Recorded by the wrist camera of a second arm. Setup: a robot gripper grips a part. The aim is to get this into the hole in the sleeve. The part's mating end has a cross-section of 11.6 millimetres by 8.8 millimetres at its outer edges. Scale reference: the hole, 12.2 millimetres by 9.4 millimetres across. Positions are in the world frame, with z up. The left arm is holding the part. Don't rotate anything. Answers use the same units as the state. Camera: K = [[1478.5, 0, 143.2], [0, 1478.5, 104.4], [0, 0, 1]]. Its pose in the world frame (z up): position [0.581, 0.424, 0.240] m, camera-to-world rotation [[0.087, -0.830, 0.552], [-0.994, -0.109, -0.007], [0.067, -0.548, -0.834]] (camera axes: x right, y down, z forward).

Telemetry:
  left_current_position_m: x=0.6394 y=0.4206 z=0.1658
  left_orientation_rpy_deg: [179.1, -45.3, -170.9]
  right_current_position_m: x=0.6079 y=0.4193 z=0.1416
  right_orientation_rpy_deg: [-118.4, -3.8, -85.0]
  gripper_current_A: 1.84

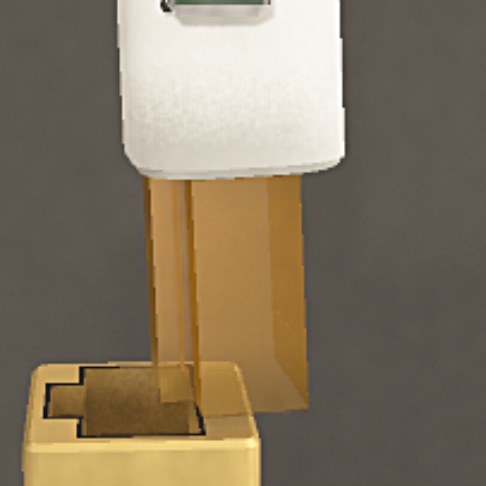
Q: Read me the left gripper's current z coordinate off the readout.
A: 0.1658

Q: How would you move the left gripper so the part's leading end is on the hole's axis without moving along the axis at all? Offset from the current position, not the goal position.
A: x=-0.0007 y=0.0066 z=-0.0004

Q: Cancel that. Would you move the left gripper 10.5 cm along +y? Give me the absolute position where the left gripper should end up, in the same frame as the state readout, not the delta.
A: x=0.6394 y=0.5256 z=0.1658
